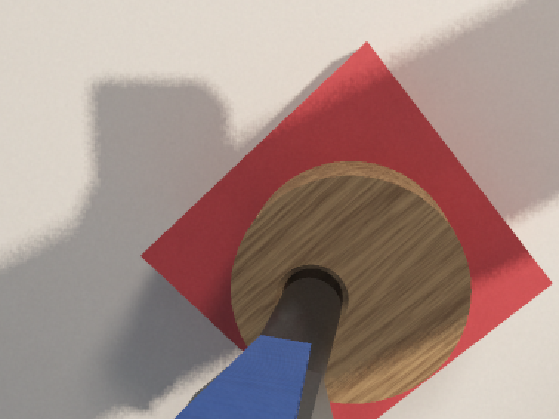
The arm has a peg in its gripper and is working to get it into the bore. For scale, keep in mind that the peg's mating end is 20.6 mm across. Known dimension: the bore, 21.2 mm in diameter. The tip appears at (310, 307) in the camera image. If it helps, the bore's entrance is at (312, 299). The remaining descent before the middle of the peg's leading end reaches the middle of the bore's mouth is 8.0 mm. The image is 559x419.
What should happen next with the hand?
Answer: Tilt the peg's rear end 4° right, pivoting on its tip. Then guide it straight in.
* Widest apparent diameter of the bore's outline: 62 px
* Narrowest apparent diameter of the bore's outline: 57 px
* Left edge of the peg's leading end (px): (280, 300)
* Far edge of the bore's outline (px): (307, 327)
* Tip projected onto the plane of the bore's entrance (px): (312, 299)
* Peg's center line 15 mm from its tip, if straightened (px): (307, 324)
